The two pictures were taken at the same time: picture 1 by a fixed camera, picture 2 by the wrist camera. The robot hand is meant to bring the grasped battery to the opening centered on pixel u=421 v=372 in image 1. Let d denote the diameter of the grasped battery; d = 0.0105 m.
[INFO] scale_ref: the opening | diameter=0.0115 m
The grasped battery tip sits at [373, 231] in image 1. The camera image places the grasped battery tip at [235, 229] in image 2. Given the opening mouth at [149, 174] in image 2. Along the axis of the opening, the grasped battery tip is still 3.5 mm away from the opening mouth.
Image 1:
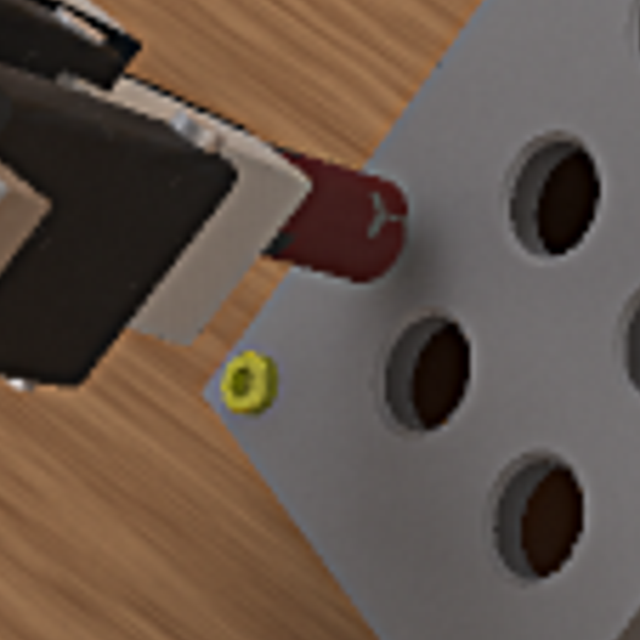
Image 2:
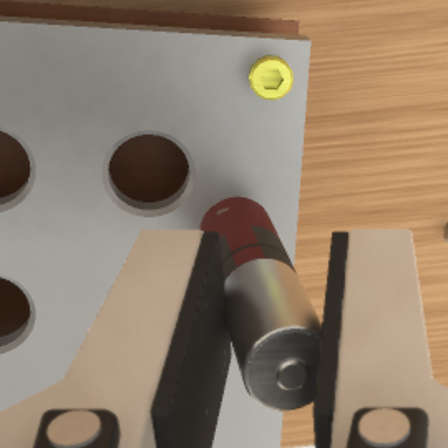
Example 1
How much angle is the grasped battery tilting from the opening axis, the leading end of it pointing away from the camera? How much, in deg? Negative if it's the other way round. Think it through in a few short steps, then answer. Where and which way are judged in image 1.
If it were straight, the grasped battery would be seen about 48° from end-on
It's seen about 50° from end-on
Its rear end leans 50 - 48 = 2° further from the camera, so its leading end points nearer to the camera
So: -2
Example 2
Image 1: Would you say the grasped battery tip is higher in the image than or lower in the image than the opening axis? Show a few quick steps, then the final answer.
Leading end at [373, 231], opening at [421, 372]
Gap along the axis ≈ 3.5 mm
Pushed straight in, it lands at [400, 238]
Its miss has a component of 126.1 px toward the top of the picture
Scale that way ≈ 10.26 px/mm
Offset = 126.1 / 10.26 = 12.3 mm
So: Higher
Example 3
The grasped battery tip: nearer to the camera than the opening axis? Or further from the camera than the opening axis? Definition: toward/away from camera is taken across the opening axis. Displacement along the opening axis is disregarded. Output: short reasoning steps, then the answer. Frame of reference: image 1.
Image 1: leading end at [373, 231], opening at [421, 372]
Image 2: leading end at [235, 229], opening at [149, 174]
Let g be the gap along the axis, d the offset away from image 1's camera, and s the offset downward in image 1
s ≈ -12.3 mm
In image 1 it looks 7.3 mm out along the axis: 0.73 g + 0.69 d + 0.01 s = 7.3
In image 2 it looks 12.0 mm across the axis (right is positive): 0.89 d - 0.45 s = 12.0
Solving: g = 3.3 mm, d = 7.3 mm
So: Further
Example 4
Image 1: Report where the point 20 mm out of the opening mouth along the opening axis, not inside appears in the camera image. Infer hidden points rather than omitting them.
[262, 339]
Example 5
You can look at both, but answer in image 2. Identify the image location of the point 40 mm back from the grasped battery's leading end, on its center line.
[284, 354]
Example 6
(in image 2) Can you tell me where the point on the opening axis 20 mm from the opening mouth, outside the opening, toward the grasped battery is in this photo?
[150, 220]
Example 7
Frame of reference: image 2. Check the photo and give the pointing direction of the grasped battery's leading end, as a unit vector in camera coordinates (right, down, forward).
[-0.29, -0.32, 0.90]
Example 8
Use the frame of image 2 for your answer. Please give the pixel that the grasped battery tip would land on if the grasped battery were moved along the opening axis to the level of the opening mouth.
[233, 221]
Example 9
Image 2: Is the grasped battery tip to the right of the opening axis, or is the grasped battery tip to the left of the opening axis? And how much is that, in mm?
Right, 11.0 mm
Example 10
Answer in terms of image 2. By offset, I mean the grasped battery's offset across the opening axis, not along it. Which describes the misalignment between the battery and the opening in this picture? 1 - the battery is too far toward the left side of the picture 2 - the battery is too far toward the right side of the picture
2
